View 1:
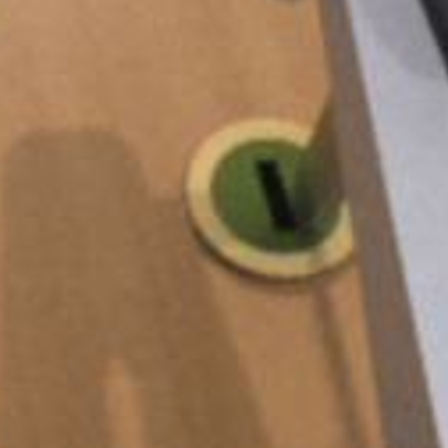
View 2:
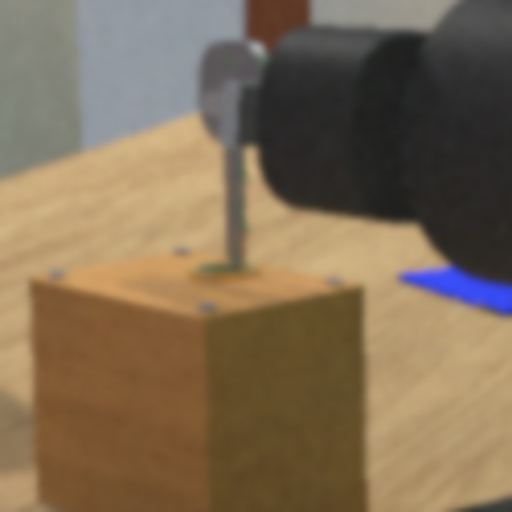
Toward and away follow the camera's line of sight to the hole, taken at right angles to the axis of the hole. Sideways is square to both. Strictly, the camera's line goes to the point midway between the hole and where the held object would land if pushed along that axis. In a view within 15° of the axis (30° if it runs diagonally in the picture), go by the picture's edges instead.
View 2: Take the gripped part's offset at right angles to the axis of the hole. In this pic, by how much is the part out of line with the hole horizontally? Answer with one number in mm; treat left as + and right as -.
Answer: -4.0 mm
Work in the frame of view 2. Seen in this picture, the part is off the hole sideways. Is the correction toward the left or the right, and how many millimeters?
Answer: Toward the left, 4.0 mm
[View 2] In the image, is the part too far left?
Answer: No
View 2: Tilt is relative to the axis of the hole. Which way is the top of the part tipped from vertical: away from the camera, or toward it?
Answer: away
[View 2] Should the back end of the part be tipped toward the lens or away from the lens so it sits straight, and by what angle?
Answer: Toward the lens, 6°
